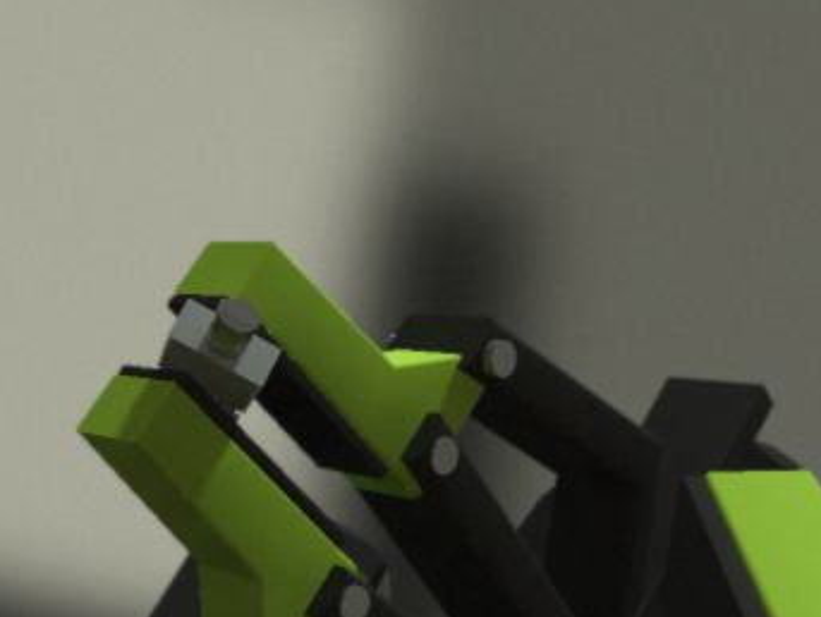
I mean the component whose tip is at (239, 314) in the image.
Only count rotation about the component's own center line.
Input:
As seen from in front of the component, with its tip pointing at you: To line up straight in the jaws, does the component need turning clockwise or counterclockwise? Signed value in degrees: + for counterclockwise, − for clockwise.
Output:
-5
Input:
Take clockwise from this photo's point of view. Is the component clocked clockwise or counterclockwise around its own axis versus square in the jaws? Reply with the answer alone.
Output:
Counterclockwise
